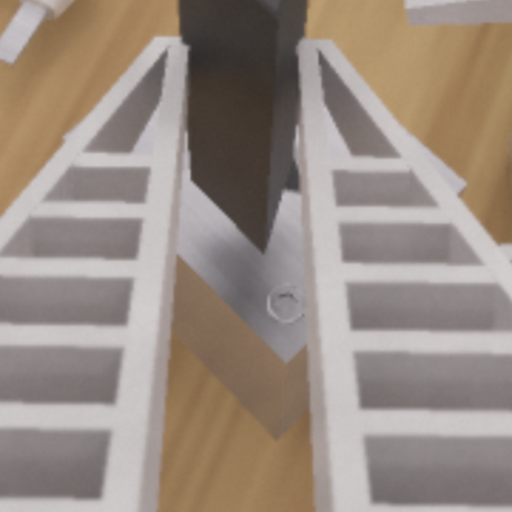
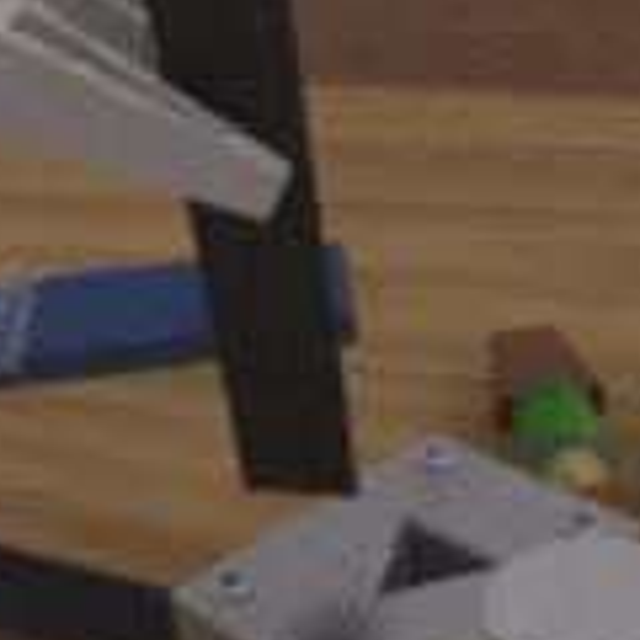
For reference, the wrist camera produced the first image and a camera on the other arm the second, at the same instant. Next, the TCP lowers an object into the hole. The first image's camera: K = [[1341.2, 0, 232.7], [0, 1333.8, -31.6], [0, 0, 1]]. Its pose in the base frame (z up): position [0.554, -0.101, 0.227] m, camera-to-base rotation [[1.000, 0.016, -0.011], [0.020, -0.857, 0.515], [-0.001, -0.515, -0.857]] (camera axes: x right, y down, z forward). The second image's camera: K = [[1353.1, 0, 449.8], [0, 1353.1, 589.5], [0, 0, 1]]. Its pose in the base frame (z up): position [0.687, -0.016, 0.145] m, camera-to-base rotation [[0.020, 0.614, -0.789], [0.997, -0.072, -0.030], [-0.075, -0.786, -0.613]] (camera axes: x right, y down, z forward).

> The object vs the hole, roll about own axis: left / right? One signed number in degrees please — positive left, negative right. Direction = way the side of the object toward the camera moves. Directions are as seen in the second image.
31
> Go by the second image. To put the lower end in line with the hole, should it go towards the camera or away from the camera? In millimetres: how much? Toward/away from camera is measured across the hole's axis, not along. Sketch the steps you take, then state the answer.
The second image: lower end at (313, 476), hole at (423, 558)
The first image: lower end at (249, 198), hole at (261, 150)
Let g be the gap along the axis, d the offset away from the second image's camera, and s the offset to the right in the second image
s ≈ -11.6 mm
In the second image it looks 10.8 mm out along the axis: 0.81 g + 0.59 d + 0.03 s = 10.8
In the first image it looks -1.3 mm across the axis (right is positive): -0.99 d - 0.14 s = -1.3
Solving: g = 11.6 mm, d = 3.0 mm
So: 3.0 mm towards
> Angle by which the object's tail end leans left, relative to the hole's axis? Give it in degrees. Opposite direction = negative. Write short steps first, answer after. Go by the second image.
Lower end at (313, 476)
50 mm back along its center line: (240, 31)
If it were straight, that would be at (240, 31)
The difference has a component of 0.0 px right
At about 10.68 px/mm, that's 0.0 / 10.68 = 0.0 mm
Its tail end leans asin(0.0 / 50) = 0° that way
So: 0
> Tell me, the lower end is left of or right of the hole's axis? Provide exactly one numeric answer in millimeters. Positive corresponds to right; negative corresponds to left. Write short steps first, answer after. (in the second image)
Lower end at (313, 476), hole at (423, 558)
Gap along the axis ≈ 11.7 mm
Pushed straight in, it lands at (326, 557)
Its miss has a component of 96.0 px left
Scale that way ≈ 8.26 px/mm
Offset = 96.0 / 8.26 = 11.6 mm
So: -11.6
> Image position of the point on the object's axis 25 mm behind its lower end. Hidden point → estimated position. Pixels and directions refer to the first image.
(251, 119)
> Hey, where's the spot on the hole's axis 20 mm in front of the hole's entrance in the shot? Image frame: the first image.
(264, 90)
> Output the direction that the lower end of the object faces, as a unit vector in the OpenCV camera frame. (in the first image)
[0.00, 0.52, 0.86]
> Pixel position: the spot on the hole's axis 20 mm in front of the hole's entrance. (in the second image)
(408, 414)
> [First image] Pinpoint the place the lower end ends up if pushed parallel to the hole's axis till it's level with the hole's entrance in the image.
(248, 228)
